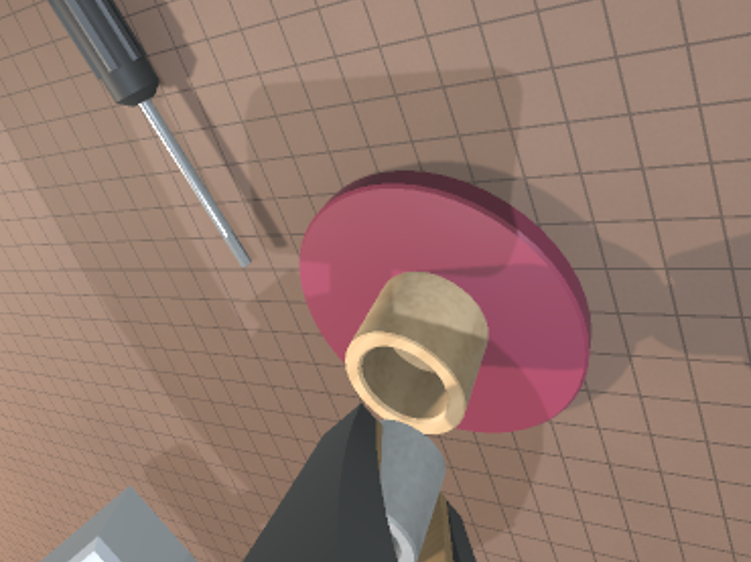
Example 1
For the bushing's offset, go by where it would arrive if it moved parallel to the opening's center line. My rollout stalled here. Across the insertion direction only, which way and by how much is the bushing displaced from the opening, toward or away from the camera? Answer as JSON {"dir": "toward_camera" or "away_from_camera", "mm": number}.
{"dir": "away_from_camera", "mm": 3.9}
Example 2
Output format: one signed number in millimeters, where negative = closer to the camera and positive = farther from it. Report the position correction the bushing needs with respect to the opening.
-3.9
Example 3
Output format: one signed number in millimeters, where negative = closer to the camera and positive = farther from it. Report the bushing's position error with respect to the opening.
3.9
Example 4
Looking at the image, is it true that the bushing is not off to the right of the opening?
No
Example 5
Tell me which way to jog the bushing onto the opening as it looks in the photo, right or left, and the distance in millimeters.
Left, 5.5 millimeters
